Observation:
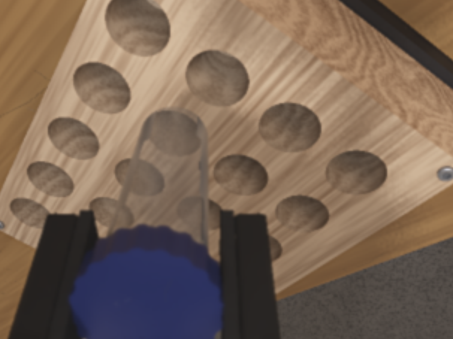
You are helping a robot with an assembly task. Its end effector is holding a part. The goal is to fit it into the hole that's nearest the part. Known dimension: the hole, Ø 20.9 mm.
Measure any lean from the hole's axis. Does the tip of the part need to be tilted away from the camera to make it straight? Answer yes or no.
no
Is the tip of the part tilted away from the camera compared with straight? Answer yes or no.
yes
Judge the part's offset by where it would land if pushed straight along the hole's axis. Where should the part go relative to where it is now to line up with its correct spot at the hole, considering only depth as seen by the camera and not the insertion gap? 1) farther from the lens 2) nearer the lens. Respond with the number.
1
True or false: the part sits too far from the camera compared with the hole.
False
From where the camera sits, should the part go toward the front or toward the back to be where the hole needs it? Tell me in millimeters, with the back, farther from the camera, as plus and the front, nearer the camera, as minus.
+2 mm
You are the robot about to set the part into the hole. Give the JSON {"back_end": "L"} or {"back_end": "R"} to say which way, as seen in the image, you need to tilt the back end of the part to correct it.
{"back_end": "L"}
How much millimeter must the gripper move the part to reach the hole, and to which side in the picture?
5 mm to the right
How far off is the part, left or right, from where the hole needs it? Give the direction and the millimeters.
5 mm left
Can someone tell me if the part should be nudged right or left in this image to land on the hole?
It should be nudged right.
